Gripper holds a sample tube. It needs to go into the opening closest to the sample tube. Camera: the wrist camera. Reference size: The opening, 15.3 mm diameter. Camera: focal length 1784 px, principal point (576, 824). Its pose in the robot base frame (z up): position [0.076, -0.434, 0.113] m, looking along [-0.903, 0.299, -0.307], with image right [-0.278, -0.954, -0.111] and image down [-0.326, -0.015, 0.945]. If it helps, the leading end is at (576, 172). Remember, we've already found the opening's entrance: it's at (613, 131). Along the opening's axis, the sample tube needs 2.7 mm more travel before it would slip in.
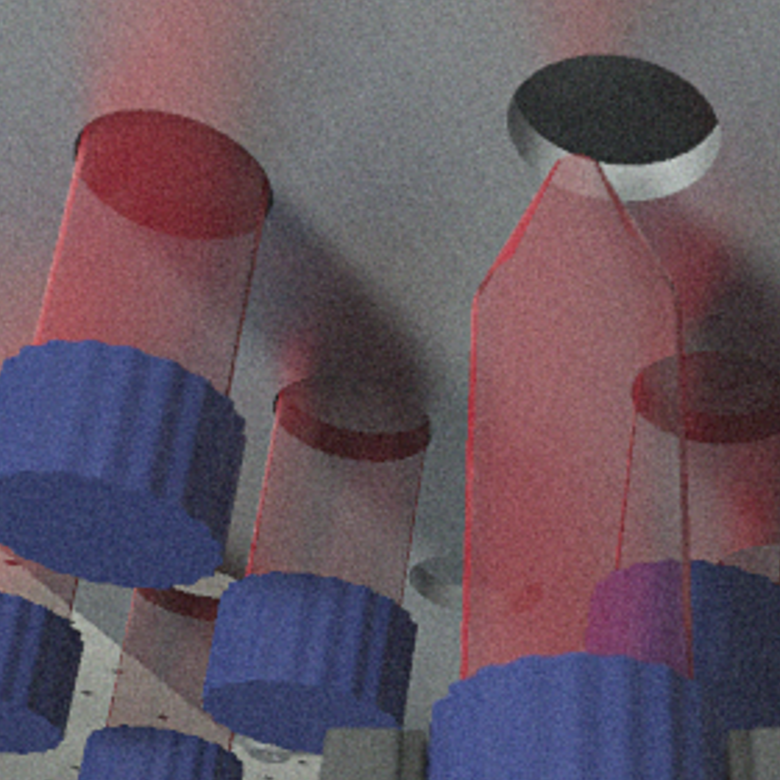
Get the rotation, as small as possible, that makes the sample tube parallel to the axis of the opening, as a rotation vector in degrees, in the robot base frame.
[-8, -4, 0]

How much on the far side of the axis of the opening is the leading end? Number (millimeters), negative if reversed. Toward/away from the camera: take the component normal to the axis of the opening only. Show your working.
Leading end at (576, 172), opening at (613, 131)
Gap along the axis ≈ 2.7 mm
Pushed straight in, it lands at (580, 142)
Its miss has a component of 14.7 px to the far side
Scale that way ≈ 9.38 px/mm
Offset = 14.7 / 9.38 = 1.6 mm
So: 1.6

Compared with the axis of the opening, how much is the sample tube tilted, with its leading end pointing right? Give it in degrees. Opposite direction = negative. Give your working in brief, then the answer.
Leading end at (576, 172)
30 mm back along its center line: (576, 525)
If it were straight, that would be at (526, 549)
The difference has a component of 46.4 px right
At about 15.26 px/mm, that's 46.4 / 15.26 = 3.0 mm
Its tail end leans asin(3.0 / 30) = 6° that way, so its leading end points left
So: -6

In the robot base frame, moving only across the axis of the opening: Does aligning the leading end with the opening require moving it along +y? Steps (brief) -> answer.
Move right ≈ 2.2 mm, along [-0.35, -0.94, 0.00]
Move to the far side ≈ -1.6 mm, along [-0.94, 0.35, 0.00]
y: 2.2 × -0.94 + -1.6 × 0.35 = -2.6 mm
So: no

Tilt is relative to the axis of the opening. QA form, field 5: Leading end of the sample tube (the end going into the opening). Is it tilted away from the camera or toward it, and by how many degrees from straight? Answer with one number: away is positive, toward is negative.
7°

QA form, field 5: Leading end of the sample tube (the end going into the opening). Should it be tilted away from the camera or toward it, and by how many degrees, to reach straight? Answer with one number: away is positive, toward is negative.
-7°

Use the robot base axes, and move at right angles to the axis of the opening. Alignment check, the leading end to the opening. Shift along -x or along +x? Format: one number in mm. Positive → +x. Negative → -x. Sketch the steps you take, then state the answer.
Move right ≈ 2.2 mm, along [-0.35, -0.94, 0.00]
Move to the far side ≈ -1.6 mm, along [-0.94, 0.35, 0.00]
x: 2.2 × -0.35 + -1.6 × -0.94 = 0.7 mm
So: 0.7

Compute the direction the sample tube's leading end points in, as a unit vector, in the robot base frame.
[-0.08, 0.14, -0.99]
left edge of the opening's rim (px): (507, 116)
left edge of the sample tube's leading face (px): (551, 171)
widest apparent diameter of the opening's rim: 214 px
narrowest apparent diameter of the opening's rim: 145 px
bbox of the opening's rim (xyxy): [507, 54, 720, 201]
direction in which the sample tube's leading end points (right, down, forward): [0.00, -0.91, 0.41]
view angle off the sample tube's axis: 46°
